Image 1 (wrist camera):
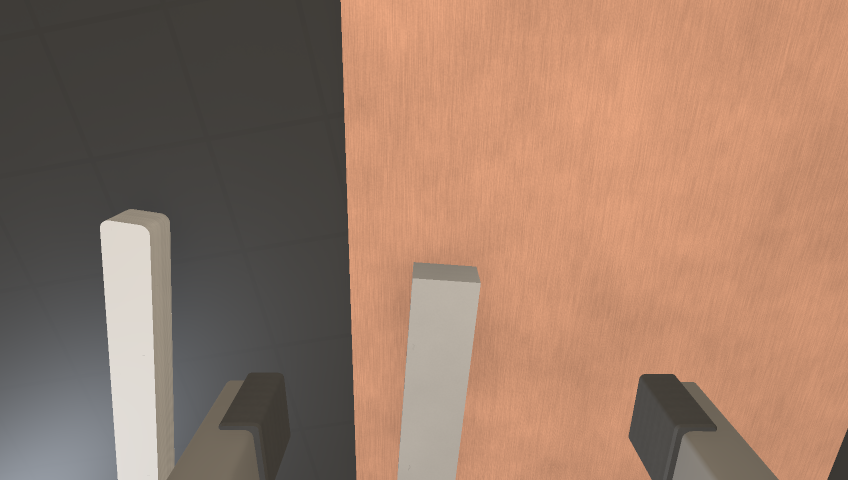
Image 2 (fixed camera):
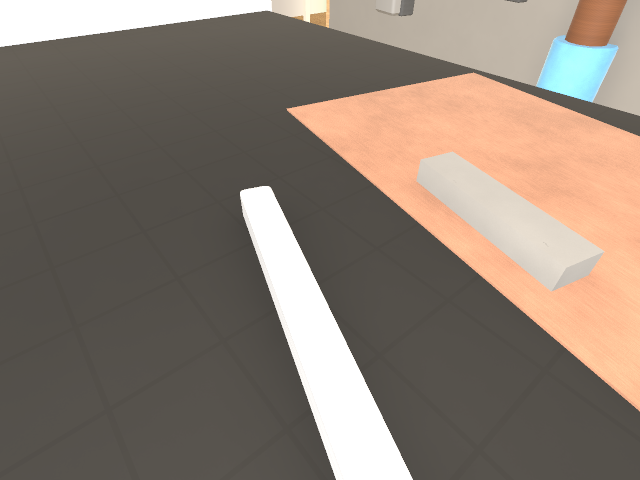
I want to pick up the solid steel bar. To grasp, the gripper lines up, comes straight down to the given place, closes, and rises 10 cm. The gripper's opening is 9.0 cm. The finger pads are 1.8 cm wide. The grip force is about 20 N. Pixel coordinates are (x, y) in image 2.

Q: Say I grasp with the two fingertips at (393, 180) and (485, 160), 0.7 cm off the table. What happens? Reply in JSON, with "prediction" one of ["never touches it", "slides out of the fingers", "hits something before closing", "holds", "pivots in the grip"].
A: {"prediction": "pivots in the grip"}
